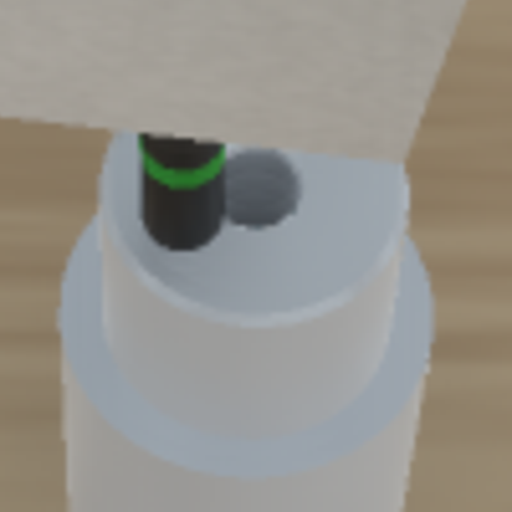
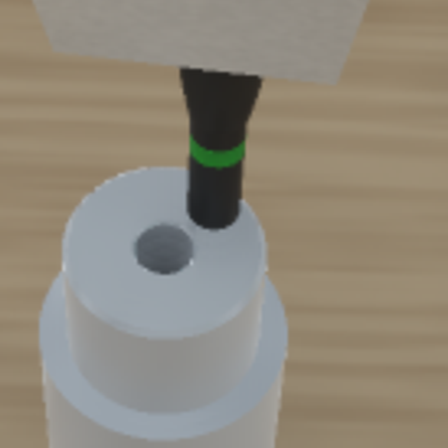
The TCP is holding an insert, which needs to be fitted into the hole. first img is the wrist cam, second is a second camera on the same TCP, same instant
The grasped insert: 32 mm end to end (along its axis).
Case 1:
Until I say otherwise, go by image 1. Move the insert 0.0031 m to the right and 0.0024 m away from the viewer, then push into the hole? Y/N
No. Swing the insert's tail end 6° away from the viewer, pivoting on its lower end. Then make that move, and guide it straight in.
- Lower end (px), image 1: [182, 216]
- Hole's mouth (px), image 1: [255, 186]
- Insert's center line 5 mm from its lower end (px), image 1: [182, 161]
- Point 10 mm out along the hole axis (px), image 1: [263, 50]
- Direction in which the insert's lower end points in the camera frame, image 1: [-0.04, 0.25, 0.97]
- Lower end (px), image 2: [213, 210]
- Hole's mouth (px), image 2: [164, 247]
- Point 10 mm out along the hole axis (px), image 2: [166, 156]
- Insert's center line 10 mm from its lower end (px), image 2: [219, 103]
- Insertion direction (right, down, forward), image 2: [-0.06, 0.43, 0.90]
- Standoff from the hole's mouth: 0.0011 m
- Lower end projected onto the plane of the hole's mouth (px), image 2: [212, 220]
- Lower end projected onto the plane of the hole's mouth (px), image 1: [182, 230]

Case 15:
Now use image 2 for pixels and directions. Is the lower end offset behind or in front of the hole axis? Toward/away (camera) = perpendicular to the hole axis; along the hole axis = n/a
Behind

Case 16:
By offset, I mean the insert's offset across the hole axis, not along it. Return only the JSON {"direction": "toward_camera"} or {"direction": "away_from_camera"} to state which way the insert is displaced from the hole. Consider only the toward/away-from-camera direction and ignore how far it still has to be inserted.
{"direction": "away_from_camera"}

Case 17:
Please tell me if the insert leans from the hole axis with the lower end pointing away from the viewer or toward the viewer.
Toward

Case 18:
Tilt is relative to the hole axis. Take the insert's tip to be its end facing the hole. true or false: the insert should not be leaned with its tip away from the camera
false
